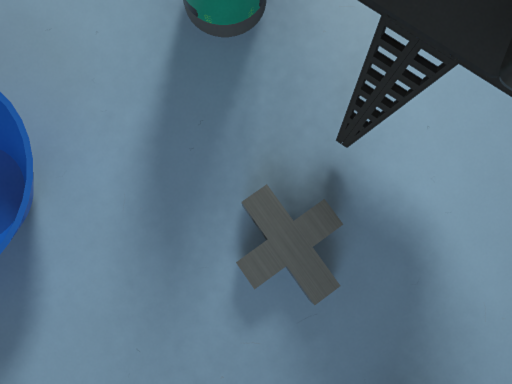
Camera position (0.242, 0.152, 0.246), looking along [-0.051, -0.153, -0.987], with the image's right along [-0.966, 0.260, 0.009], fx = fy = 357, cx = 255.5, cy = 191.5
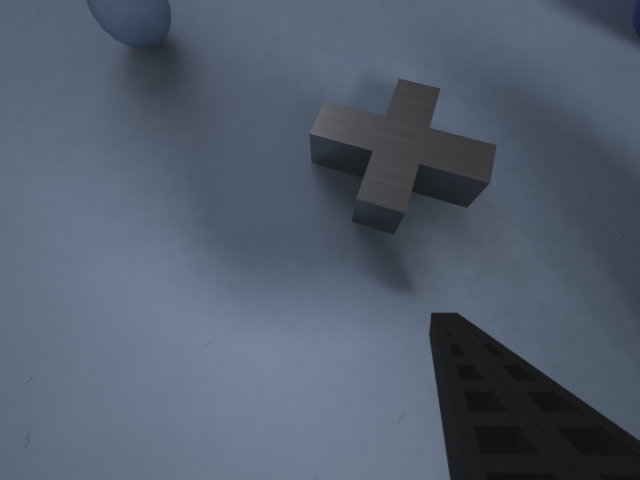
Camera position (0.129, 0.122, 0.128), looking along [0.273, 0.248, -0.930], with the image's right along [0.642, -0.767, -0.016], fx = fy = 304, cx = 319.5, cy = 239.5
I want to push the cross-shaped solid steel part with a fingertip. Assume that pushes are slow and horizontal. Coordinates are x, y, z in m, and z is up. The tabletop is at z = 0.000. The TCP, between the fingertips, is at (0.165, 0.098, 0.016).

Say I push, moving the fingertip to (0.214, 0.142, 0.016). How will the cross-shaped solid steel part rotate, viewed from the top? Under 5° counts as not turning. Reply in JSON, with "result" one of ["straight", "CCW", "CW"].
{"result": "straight"}
